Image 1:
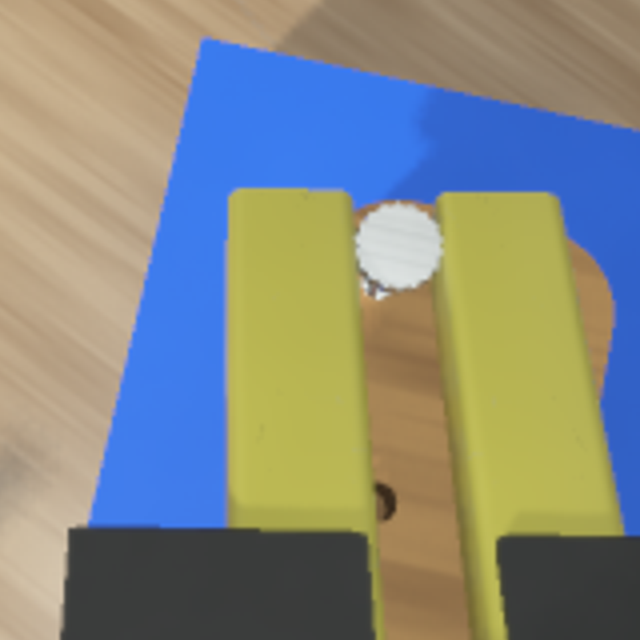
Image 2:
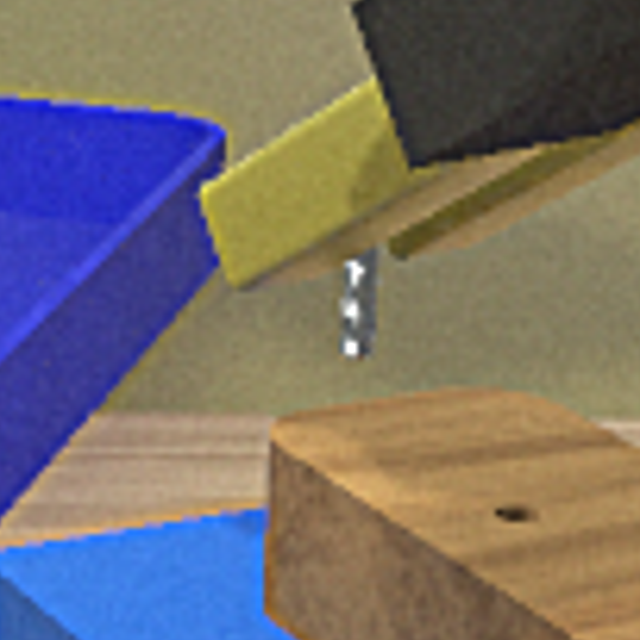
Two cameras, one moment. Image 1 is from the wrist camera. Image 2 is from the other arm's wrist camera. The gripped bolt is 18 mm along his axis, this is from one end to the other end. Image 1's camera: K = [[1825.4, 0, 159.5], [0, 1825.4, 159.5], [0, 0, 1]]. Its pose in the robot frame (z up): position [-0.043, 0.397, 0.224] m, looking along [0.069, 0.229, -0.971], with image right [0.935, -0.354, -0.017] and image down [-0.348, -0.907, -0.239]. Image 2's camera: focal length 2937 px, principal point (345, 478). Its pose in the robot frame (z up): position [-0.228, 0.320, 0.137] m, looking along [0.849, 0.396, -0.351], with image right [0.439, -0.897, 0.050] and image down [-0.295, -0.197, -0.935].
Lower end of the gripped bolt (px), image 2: (356, 353)

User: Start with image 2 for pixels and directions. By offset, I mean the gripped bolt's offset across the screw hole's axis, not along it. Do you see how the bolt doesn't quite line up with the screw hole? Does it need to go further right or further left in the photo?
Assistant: It needs to go further right.
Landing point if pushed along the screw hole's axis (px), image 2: (351, 447)
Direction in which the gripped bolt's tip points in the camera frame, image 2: [-0.05, 0.94, 0.35]
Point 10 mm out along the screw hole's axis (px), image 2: (526, 396)
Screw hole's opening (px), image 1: (376, 502)
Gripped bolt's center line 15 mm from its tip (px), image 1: (395, 251)
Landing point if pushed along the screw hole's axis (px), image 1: (369, 298)
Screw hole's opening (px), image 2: (517, 513)

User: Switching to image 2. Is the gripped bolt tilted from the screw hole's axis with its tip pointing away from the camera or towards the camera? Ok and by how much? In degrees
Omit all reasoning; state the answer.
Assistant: 0 degrees

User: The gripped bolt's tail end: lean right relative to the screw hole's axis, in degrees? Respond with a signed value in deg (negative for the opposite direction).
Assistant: 0

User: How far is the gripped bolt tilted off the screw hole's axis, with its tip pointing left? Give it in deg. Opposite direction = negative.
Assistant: 0
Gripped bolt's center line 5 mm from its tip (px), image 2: (360, 296)

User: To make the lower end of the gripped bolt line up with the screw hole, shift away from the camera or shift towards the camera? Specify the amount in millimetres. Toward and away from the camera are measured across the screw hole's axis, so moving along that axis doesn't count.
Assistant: Towards, 13.1 mm

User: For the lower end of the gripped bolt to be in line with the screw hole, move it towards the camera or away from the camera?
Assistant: Towards
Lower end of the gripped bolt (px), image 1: (377, 283)
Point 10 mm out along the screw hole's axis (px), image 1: (388, 496)
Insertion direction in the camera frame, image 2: [-0.05, 0.94, 0.35]

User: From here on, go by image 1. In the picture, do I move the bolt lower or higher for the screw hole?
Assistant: Move it lower in the picture.

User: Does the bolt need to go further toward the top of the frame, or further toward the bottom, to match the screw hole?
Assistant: Further toward the bottom

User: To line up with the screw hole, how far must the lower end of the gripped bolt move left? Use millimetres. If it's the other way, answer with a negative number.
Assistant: -0.2
